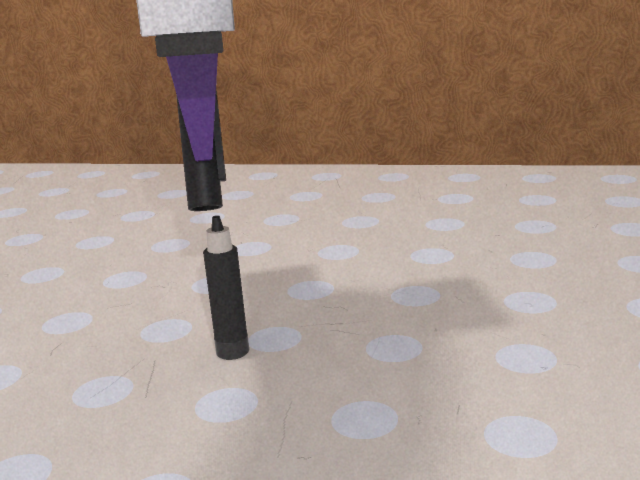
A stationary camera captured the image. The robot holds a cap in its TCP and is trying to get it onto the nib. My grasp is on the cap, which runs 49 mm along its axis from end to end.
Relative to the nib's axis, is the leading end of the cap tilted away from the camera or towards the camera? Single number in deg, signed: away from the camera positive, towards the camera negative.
-26
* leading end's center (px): (205, 208)
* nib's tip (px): (216, 216)
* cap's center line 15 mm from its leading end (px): (201, 170)
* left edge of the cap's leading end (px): (188, 209)
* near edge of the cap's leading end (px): (205, 205)
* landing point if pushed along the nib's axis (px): (206, 215)
